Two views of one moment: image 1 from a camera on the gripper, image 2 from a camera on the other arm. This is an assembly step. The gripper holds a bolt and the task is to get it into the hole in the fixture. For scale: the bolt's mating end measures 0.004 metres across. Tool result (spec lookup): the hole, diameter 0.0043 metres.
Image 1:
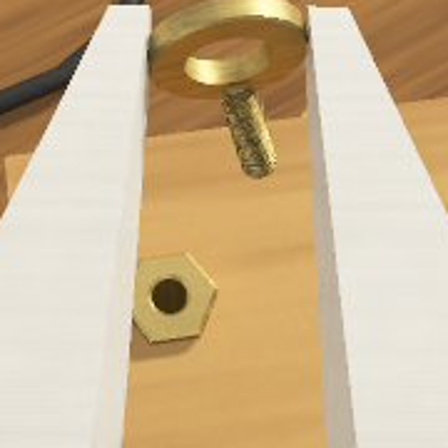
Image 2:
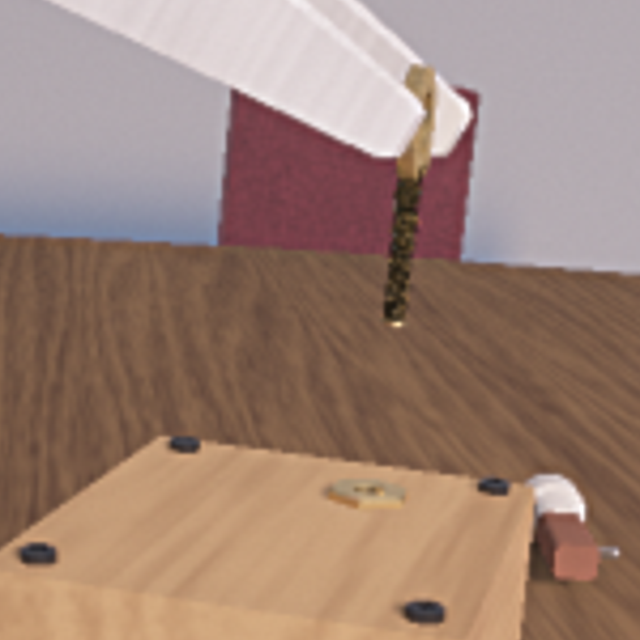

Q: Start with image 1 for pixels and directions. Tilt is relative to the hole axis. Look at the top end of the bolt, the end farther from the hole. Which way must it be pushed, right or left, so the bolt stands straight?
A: Right
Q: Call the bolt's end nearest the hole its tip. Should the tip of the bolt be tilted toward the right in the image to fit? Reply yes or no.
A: no
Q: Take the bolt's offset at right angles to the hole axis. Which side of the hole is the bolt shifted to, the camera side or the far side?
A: The far side, 5 mm.
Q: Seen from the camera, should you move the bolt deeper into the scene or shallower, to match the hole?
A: Shallower
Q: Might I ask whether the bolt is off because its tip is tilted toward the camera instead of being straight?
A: No
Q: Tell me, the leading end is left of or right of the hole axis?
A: right
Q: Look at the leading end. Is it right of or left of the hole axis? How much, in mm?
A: right, 9 mm
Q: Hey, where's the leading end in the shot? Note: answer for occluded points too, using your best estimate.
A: (258, 162)
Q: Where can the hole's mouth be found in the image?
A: (169, 294)
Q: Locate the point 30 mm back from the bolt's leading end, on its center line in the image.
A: (221, 29)
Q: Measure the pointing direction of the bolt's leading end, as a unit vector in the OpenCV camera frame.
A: [0.13, 0.58, 0.80]
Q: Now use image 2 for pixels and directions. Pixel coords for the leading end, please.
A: (393, 324)
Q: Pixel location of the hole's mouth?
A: (368, 488)
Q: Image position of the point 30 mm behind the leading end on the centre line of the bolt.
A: (420, 91)
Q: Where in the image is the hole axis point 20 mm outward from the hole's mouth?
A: (381, 345)
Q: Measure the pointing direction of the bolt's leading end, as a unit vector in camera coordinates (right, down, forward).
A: [-0.11, 0.99, 0.08]
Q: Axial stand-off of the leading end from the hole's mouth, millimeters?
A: 25 mm
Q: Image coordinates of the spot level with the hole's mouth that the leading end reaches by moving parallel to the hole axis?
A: (376, 510)
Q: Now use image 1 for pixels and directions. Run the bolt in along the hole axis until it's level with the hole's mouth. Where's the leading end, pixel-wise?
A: (248, 256)
